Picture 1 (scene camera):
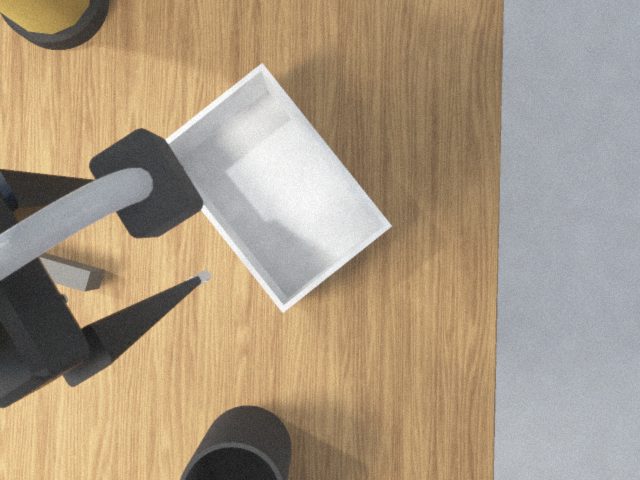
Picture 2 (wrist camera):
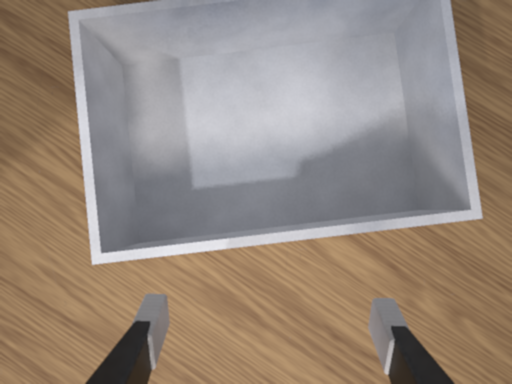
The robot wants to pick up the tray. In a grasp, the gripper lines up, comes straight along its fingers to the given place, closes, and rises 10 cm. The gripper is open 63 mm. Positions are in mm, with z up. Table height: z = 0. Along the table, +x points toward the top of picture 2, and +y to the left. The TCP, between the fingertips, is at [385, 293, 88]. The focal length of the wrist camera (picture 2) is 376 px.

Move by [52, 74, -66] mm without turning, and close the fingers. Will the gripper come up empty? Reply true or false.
false

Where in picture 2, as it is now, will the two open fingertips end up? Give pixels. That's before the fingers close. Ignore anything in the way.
[54, 168] and [179, 170]

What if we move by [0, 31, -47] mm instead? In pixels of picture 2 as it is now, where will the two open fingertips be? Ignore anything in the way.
[124, 280] and [267, 283]

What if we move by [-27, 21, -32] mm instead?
[135, 356] and [294, 359]

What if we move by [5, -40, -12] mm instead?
[291, 285] and [475, 288]

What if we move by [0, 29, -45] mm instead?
[126, 282] and [271, 284]
